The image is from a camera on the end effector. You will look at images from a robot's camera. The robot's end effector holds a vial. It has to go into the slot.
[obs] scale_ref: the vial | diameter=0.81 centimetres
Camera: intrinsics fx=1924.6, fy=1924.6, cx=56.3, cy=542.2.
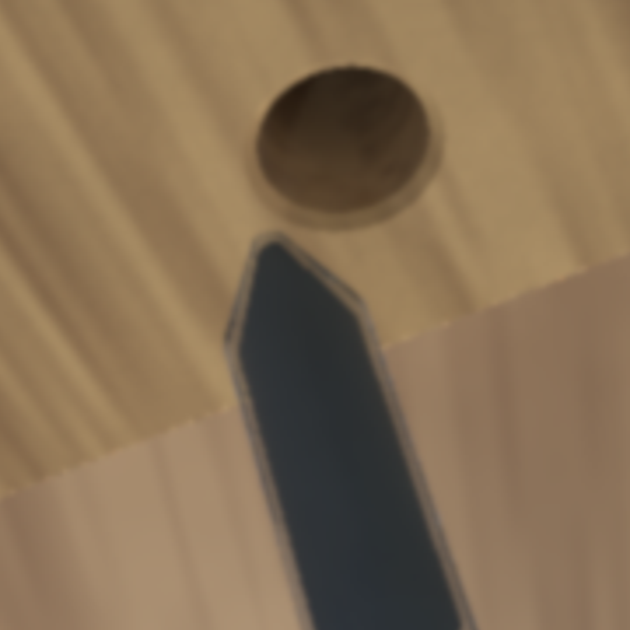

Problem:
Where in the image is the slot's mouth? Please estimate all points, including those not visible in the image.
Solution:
(343, 149)
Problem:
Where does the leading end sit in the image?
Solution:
(268, 243)
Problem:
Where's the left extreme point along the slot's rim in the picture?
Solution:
(257, 164)
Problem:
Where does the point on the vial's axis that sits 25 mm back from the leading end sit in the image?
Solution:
(375, 588)
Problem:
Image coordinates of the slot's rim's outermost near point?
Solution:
(334, 74)
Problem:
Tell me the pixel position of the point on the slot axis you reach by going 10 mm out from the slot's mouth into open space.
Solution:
(361, 250)
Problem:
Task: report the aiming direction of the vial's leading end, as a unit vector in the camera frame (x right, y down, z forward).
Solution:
[-0.14, -0.77, 0.62]
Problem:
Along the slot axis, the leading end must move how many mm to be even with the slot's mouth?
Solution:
7.5 mm
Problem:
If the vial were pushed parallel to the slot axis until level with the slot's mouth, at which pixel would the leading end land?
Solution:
(260, 168)
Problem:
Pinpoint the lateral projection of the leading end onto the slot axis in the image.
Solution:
(356, 224)
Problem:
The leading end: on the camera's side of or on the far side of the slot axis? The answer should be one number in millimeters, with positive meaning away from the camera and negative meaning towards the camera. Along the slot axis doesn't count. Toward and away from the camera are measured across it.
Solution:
+0.3
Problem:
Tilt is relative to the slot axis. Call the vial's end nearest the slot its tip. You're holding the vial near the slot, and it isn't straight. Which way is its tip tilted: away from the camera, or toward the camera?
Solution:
toward
